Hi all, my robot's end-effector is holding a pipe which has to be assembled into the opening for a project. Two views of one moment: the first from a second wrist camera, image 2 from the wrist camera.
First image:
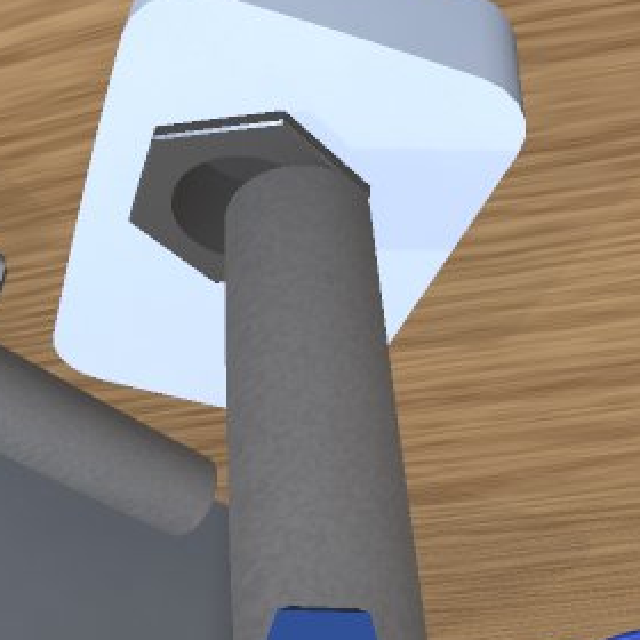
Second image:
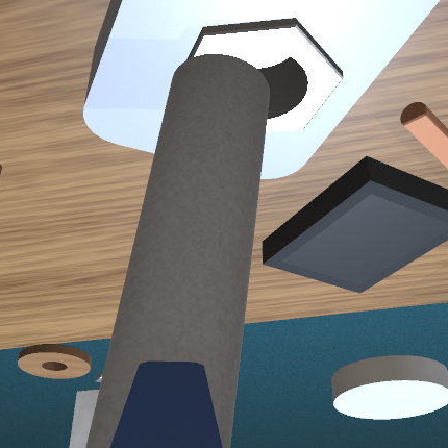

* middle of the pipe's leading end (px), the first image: (298, 219)
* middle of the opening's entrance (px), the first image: (245, 210)
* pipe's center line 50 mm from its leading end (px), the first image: (321, 535)
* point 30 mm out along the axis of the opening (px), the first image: (221, 383)
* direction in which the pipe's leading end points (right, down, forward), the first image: [-0.12, -0.78, 0.62]
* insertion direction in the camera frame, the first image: [-0.01, -0.79, 0.61]
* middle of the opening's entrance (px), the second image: (257, 86)
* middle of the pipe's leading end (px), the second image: (220, 89)
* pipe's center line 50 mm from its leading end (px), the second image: (183, 307)
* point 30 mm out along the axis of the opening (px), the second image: (261, 202)
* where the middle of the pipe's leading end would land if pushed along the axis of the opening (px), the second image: (220, 85)
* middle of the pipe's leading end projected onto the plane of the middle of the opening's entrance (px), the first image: (299, 212)
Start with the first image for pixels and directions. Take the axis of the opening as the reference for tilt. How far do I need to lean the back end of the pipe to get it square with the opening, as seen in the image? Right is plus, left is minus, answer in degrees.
-6°
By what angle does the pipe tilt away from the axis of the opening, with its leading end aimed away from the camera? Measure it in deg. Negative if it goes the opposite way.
2
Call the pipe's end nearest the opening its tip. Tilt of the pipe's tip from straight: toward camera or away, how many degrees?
Away, 2°
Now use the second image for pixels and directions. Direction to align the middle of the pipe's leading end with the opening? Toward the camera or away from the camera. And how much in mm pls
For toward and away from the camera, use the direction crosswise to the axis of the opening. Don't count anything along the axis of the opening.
away, 0.6 mm
